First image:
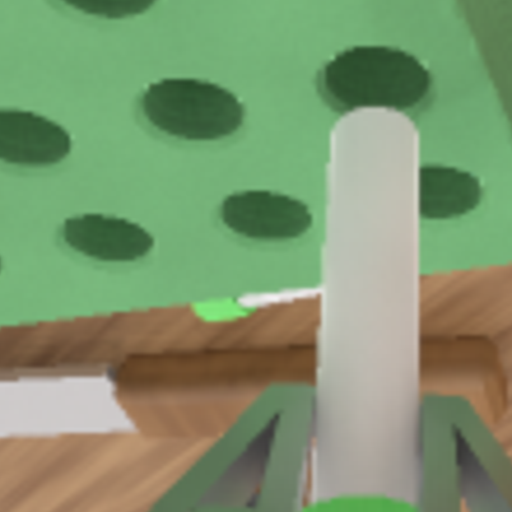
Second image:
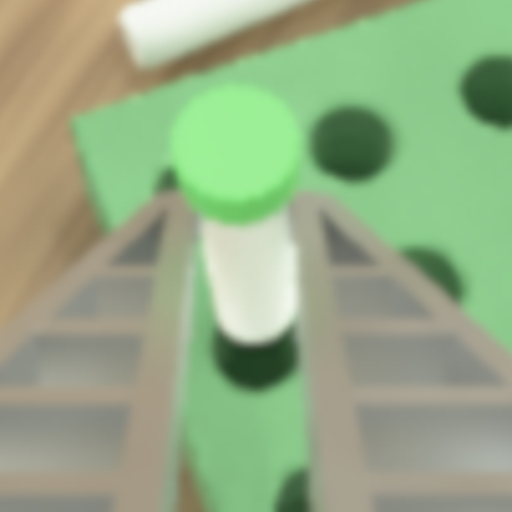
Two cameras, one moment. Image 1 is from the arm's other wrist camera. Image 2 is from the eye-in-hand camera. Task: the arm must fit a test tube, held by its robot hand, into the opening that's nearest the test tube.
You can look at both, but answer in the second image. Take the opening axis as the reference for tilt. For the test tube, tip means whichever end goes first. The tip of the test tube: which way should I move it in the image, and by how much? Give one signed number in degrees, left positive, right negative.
3°

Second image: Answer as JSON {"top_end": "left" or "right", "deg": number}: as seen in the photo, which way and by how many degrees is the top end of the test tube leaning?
{"top_end": "left", "deg": 3}

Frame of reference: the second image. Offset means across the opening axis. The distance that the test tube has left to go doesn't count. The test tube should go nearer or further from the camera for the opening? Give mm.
Nearer, 3.9 mm.

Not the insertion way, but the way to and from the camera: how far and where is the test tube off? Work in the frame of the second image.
3.9 mm too far from the camera
